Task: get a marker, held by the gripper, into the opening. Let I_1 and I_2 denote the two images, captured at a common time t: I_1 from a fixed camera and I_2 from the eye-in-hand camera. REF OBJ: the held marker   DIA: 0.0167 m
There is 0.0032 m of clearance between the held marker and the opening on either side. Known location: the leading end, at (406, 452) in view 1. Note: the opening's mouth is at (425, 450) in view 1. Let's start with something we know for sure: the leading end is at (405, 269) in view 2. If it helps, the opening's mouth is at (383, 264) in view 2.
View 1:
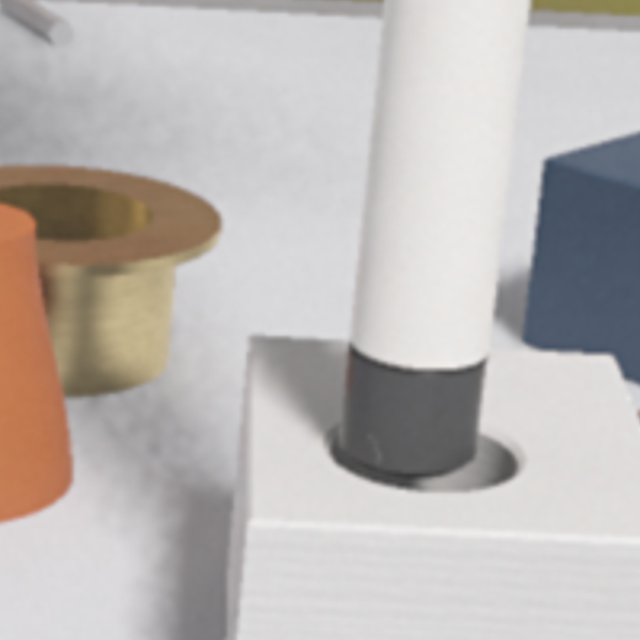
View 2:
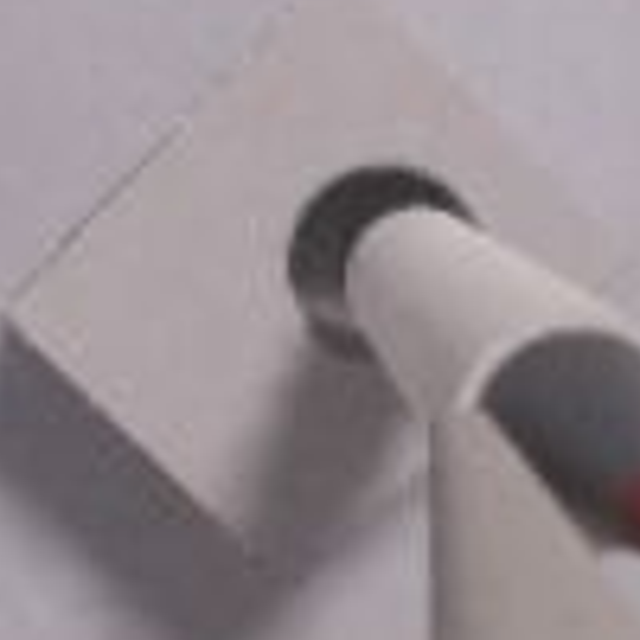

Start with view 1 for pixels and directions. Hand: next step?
It's lined up and straight, so guide it straight in.
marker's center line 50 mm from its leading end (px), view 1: (451, 52)
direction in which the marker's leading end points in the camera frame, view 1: [-0.12, 0.97, 0.20]
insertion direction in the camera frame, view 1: [-0.11, 0.97, 0.20]
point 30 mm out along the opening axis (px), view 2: (410, 293)
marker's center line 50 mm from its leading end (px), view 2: (459, 322)
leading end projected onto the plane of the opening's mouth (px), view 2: (405, 269)
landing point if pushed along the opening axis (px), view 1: (406, 454)
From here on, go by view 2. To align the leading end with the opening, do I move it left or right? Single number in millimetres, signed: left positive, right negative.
3
